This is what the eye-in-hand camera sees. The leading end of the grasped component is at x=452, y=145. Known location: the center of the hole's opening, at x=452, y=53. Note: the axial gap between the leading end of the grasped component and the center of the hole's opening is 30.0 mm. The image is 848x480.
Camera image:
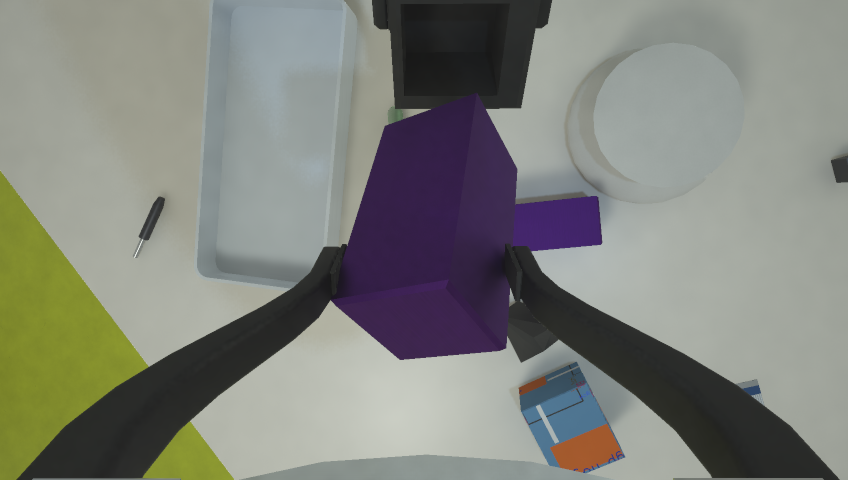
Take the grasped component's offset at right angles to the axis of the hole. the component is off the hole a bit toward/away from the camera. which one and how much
away, 14 mm
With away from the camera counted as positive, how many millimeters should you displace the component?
-14 mm
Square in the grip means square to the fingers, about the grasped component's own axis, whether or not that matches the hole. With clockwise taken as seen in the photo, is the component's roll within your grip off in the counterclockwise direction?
Yes
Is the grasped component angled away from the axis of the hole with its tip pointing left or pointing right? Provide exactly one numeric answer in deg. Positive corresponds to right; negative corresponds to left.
+8.9
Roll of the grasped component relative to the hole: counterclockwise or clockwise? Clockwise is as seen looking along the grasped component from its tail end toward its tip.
counterclockwise
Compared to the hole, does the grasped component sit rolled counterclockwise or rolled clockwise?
counterclockwise
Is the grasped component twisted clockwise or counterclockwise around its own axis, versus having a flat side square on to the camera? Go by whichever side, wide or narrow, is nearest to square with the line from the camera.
counterclockwise
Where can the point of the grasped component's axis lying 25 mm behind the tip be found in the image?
x=442, y=203
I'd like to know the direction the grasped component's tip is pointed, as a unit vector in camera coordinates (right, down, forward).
[0.16, -0.78, 0.60]
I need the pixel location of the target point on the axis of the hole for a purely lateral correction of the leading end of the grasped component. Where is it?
x=456, y=110
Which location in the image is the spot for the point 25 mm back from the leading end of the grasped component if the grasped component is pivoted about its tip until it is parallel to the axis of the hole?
x=455, y=203
